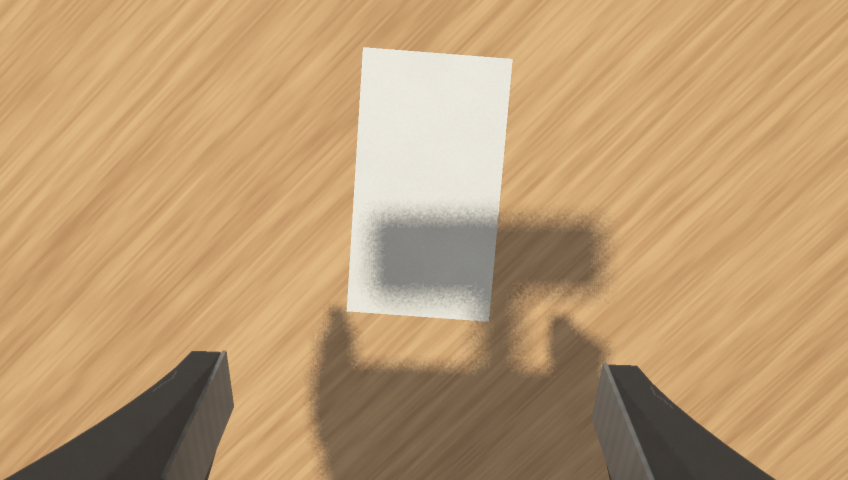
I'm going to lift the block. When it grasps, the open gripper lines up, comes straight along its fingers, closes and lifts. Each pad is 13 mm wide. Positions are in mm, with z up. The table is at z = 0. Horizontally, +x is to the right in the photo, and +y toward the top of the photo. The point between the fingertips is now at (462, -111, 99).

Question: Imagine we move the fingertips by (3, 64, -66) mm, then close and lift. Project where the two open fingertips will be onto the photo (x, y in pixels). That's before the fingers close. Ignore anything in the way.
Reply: (307, 69) and (547, 77)

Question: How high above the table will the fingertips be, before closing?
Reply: 33 mm

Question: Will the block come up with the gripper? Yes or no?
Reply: No
